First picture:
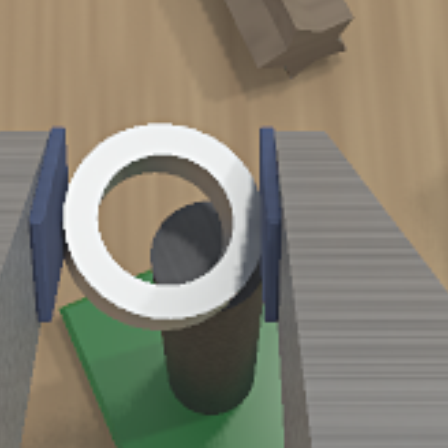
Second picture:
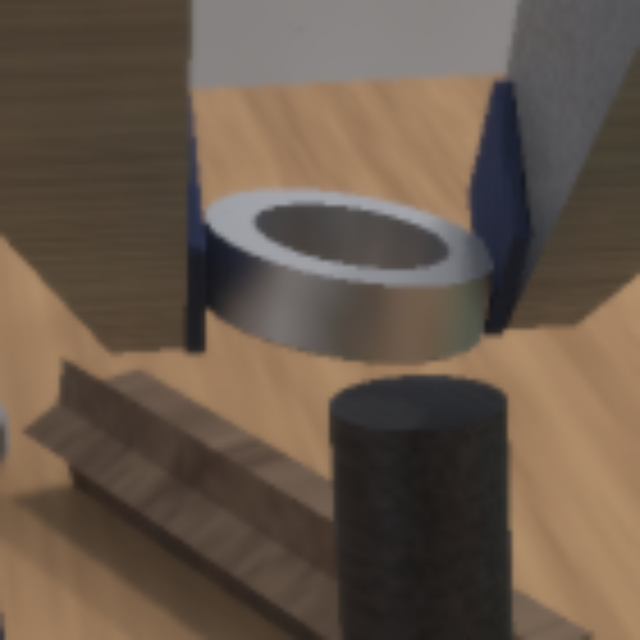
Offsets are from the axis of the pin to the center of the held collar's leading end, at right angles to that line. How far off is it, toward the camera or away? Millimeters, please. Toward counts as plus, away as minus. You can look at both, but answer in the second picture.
+1 mm

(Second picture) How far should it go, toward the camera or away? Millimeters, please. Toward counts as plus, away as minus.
-1 mm

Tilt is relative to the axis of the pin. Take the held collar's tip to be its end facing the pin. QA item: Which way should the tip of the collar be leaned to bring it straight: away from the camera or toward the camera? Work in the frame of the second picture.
The tip should be leaned 2.5° toward the camera.

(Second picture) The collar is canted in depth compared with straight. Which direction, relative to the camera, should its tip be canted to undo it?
Toward the camera

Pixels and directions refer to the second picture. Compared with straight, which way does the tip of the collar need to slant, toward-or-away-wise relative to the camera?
Toward the camera

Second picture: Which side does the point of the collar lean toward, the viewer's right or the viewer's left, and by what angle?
The viewer's left, 10.8°

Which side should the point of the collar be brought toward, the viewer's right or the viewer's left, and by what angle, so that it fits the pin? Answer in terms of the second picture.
The viewer's right, 10.8°

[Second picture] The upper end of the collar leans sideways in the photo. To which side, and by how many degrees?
Right, 10.8°

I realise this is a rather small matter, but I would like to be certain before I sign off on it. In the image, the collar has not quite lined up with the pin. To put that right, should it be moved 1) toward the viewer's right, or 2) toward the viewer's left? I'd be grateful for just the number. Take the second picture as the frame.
1

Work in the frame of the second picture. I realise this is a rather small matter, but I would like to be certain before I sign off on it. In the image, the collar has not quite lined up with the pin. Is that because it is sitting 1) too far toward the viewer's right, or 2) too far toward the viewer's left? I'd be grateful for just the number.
2

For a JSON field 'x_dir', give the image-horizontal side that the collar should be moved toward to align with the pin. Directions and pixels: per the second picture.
right
